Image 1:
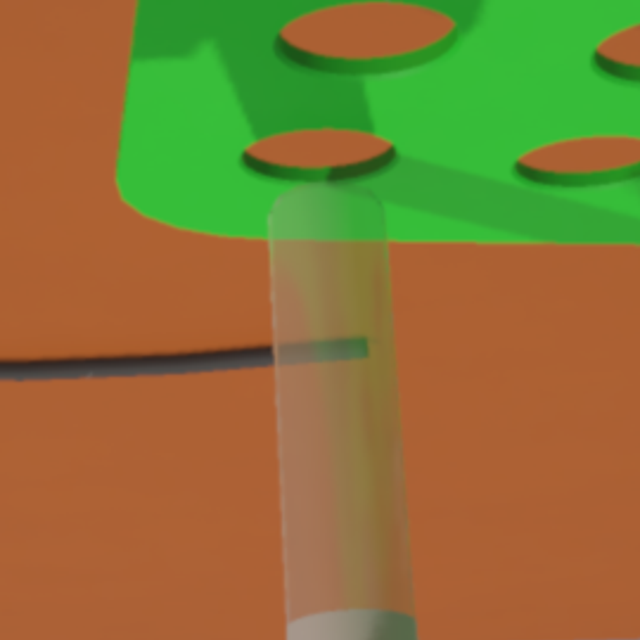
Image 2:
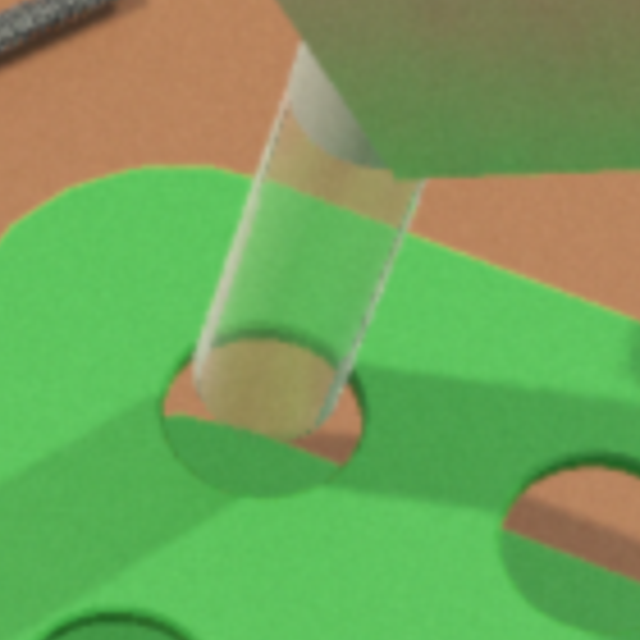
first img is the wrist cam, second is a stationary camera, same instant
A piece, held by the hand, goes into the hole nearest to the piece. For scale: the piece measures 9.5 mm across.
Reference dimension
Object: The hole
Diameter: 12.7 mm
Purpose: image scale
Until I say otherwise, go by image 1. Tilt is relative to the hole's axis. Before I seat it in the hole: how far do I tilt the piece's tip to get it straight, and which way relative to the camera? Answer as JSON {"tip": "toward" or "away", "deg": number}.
{"tip": "toward", "deg": 8}
